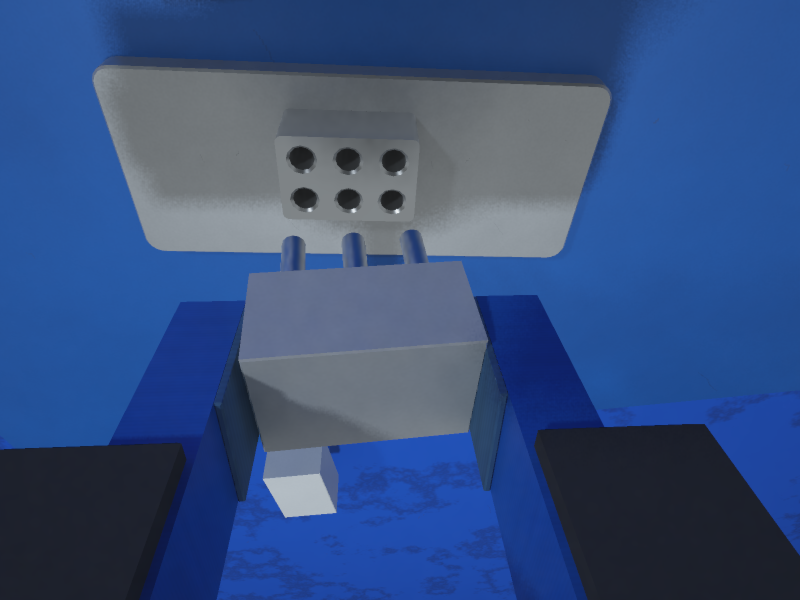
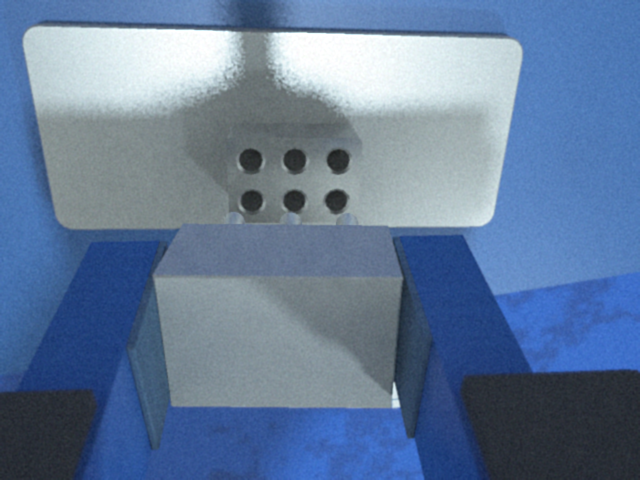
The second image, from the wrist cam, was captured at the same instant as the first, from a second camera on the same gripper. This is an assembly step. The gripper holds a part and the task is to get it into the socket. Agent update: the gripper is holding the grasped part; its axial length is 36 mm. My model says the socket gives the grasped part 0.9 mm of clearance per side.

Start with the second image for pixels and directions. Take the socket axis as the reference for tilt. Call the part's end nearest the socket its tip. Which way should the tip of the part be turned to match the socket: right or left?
Left
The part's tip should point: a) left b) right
a
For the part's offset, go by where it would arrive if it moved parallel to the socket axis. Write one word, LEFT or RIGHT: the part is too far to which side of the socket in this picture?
LEFT
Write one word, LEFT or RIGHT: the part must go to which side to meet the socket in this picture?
RIGHT
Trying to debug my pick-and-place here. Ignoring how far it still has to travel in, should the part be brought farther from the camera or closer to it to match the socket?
Closer
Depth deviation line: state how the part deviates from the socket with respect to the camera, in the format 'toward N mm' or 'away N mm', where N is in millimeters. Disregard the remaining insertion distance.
away 1.7 mm
